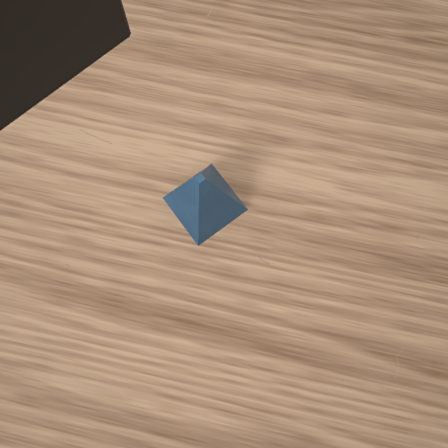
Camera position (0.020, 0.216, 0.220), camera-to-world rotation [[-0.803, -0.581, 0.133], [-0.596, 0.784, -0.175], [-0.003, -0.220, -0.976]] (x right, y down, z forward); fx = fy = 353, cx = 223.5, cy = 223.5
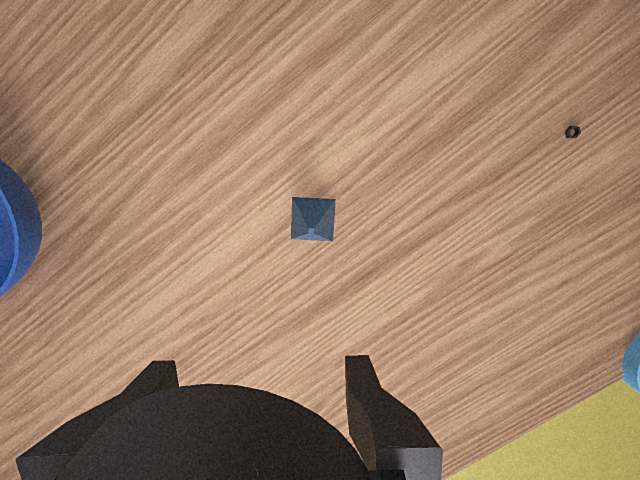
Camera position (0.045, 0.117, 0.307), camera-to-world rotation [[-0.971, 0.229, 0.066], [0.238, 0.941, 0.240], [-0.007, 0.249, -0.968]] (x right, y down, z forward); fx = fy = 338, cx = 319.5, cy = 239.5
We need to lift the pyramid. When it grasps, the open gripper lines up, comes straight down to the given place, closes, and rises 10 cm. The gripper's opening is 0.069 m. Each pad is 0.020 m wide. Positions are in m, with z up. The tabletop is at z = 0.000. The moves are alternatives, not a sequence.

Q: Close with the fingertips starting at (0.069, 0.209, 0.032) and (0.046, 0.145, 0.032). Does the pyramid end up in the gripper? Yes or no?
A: Yes

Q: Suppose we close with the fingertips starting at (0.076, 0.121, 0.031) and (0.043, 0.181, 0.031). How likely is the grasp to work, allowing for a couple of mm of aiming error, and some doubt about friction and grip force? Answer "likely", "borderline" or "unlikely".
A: unlikely

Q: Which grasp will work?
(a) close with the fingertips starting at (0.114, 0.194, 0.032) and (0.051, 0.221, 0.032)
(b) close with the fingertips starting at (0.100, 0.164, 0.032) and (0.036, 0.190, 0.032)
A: (b)

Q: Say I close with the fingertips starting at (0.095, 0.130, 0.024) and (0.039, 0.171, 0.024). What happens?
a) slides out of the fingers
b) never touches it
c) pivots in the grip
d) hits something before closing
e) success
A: a

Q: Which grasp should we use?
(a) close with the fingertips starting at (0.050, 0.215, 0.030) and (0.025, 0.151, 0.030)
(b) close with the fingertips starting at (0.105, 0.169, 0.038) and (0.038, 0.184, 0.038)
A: (b)
